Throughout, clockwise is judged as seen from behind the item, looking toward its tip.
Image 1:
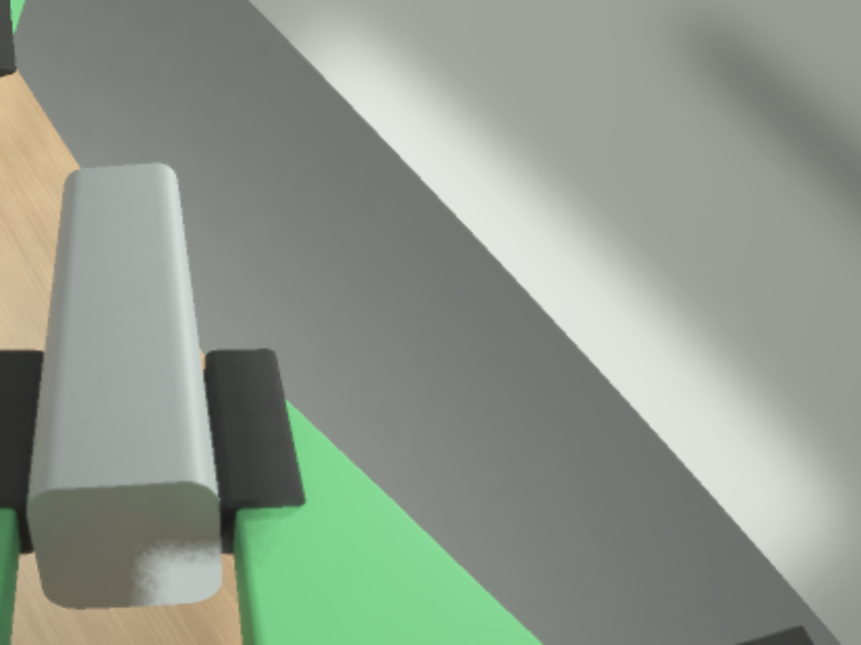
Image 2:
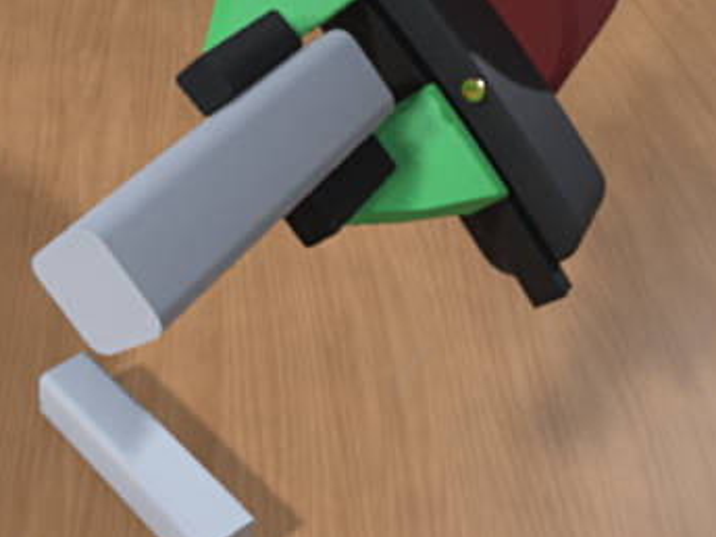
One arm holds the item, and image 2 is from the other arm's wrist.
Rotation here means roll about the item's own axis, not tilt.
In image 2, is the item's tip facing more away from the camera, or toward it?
toward

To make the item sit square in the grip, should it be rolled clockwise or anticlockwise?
clockwise
